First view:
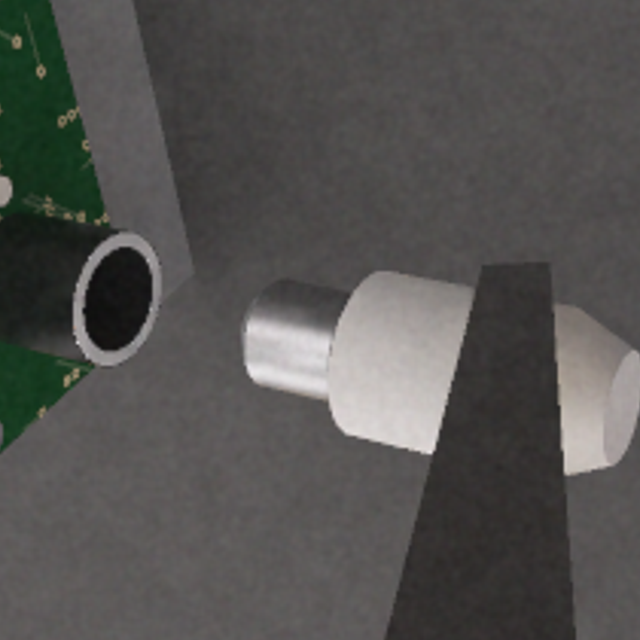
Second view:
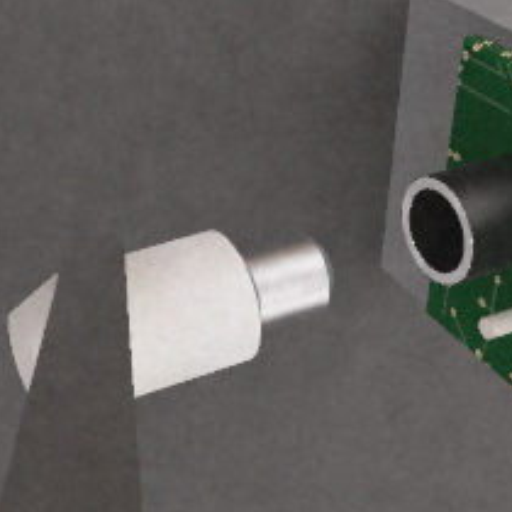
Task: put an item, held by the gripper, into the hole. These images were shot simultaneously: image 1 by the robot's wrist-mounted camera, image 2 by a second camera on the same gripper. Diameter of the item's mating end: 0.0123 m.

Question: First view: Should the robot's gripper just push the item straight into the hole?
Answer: Yes. It's lined up and straight, so slide it straight in.
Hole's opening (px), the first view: (118, 299)
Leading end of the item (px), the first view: (262, 329)
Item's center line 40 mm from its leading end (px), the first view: (595, 401)
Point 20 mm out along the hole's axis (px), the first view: (263, 331)
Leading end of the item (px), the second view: (316, 268)
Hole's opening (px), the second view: (435, 231)
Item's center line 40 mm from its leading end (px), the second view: (46, 350)
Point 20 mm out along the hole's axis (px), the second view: (315, 267)
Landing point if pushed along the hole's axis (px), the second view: (436, 232)
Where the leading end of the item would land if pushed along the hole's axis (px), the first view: (118, 298)
